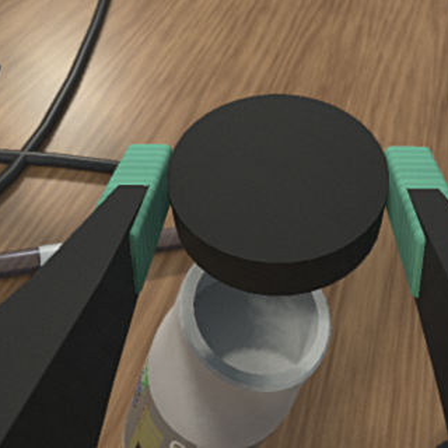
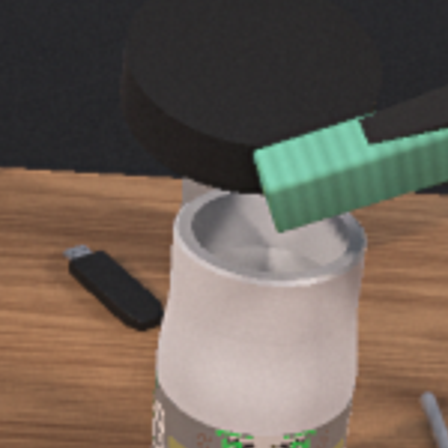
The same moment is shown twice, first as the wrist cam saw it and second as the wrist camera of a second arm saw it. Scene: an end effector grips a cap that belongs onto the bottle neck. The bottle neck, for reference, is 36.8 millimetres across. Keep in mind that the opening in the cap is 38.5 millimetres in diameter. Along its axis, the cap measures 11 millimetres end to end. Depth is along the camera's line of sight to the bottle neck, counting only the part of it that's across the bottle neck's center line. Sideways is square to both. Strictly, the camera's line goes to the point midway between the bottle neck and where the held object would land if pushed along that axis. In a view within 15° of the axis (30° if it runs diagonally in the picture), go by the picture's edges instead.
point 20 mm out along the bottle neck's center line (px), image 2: (280, 134)
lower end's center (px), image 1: (277, 202)
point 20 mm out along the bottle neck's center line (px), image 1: (283, 263)
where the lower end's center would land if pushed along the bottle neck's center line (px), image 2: (231, 244)
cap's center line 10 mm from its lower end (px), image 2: (253, 61)
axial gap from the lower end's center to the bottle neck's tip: 28.4 mm
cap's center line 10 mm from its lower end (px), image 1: (277, 171)
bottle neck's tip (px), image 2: (270, 229)
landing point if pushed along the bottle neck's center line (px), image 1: (242, 272)
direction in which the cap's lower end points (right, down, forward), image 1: [0.01, 0.73, 0.68]
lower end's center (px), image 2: (244, 105)
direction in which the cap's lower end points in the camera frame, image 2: [-0.09, 0.63, 0.77]
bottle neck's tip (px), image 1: (257, 308)
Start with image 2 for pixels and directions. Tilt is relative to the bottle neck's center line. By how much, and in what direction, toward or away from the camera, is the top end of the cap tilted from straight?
16° toward the camera
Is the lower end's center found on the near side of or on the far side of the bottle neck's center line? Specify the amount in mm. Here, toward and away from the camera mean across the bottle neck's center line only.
6.6 mm to the near side
